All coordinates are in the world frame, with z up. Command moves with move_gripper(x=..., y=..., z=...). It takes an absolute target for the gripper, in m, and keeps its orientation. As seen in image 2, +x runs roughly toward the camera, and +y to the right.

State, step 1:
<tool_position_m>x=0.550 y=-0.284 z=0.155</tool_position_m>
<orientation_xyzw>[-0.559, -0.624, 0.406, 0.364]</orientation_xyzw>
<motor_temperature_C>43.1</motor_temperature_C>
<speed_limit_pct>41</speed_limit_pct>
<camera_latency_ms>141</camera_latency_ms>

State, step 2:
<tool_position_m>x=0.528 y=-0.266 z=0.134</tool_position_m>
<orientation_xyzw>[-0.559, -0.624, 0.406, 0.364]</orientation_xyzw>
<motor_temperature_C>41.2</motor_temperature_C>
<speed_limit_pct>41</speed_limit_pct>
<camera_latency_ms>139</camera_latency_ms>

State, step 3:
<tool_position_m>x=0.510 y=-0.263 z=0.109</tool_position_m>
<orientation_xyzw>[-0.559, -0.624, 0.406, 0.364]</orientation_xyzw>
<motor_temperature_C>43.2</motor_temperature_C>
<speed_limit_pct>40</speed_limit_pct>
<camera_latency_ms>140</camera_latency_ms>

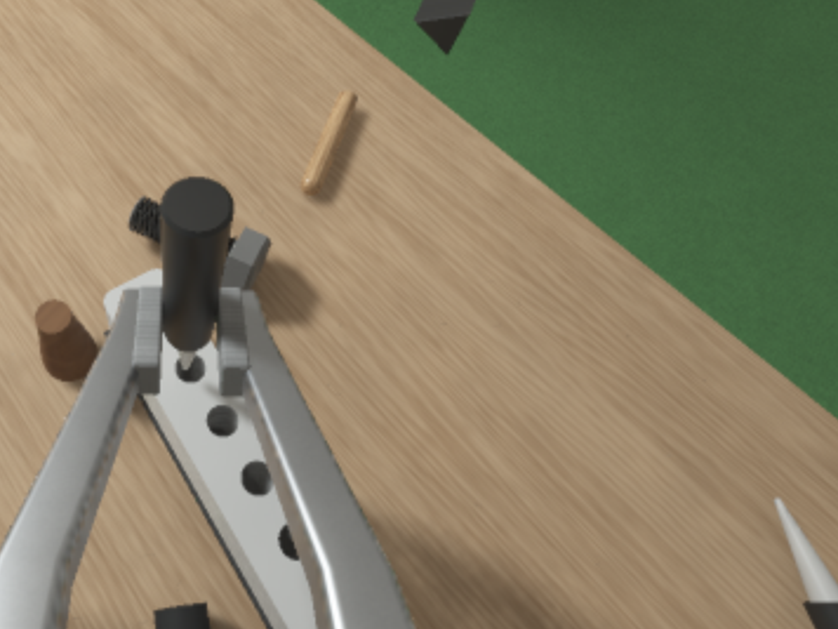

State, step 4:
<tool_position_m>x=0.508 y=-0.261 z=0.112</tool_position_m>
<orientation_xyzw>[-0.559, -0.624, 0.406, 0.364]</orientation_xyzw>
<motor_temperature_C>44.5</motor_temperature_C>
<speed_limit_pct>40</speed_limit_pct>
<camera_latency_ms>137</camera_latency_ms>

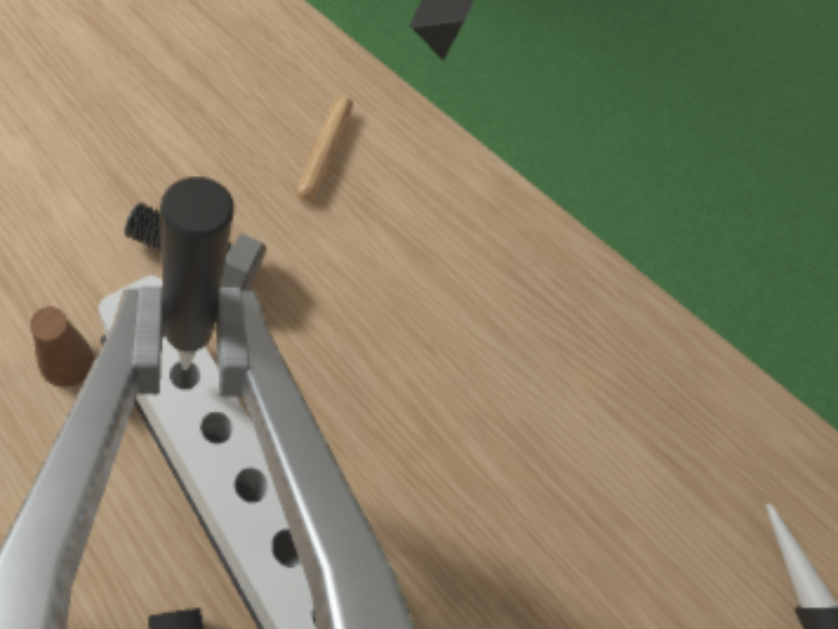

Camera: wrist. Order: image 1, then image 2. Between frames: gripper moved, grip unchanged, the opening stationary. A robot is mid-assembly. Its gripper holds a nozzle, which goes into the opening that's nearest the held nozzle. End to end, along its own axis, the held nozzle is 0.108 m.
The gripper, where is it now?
x=0.508 y=-0.261 z=0.112
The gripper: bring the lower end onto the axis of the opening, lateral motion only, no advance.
move_gripper(x=0.508, y=-0.261, z=0.112)
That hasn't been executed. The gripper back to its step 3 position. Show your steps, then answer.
Now at x=0.508 y=-0.261 z=0.112
Move by x=0.002 y=-0.002 z=-0.003
x: 0.508 + 0.002 = 0.510
y: -0.261 - 0.002 = -0.263
z: 0.112 - 0.003 = 0.109
Answer: move_gripper(x=0.510, y=-0.263, z=0.109)
